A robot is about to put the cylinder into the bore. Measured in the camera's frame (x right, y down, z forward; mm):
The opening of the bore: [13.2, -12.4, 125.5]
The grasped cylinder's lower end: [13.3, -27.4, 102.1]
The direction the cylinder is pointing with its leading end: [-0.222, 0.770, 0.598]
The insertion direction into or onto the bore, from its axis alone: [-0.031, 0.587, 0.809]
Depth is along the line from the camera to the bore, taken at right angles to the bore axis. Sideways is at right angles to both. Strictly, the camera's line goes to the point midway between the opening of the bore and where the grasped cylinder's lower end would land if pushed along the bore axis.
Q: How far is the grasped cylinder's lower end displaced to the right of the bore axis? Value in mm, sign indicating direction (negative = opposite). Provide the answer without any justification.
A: -0.4
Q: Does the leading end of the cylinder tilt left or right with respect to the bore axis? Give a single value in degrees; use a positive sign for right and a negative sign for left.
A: -8
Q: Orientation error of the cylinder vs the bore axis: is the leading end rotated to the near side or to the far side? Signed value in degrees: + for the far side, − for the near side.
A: -18
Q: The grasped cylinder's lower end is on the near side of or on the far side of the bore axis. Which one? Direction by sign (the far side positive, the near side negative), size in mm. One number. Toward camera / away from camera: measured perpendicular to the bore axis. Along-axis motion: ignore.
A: -1.7
